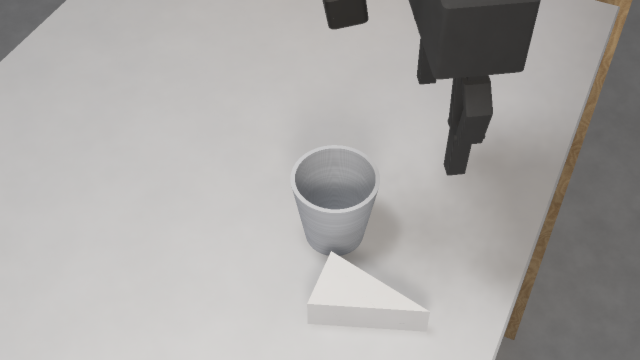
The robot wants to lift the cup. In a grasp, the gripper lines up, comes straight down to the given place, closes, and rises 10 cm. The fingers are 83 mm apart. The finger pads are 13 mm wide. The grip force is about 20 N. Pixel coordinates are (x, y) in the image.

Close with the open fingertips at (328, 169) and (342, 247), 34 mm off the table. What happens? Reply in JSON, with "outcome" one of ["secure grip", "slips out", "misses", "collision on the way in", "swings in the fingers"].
{"outcome": "secure grip"}
